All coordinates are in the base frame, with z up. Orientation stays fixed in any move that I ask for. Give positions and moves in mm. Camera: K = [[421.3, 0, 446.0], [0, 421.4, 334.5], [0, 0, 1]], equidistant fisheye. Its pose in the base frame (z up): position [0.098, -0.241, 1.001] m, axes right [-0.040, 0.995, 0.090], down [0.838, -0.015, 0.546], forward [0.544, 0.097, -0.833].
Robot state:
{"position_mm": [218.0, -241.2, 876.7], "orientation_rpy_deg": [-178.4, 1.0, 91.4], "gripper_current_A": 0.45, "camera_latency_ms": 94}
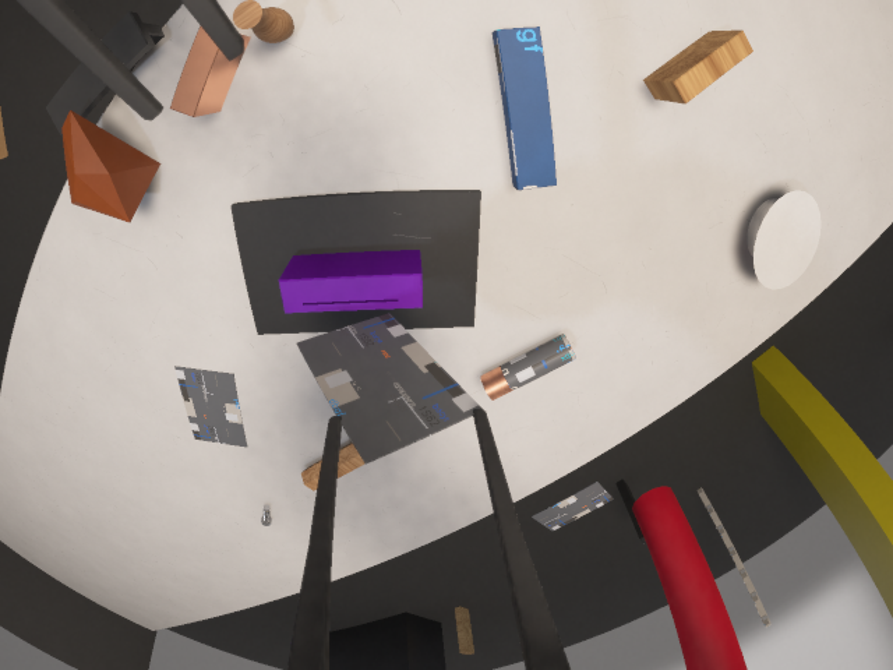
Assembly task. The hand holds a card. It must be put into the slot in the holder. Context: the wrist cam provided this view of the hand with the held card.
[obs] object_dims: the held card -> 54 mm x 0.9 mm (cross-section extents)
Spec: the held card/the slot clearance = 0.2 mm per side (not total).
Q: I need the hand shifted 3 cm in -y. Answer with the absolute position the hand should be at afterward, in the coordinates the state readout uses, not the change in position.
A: [218.0, -271.2, 876.7]
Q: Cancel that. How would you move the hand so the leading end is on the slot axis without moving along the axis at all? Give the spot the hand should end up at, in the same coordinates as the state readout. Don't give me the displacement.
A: [212.2, -239.5, 876.7]
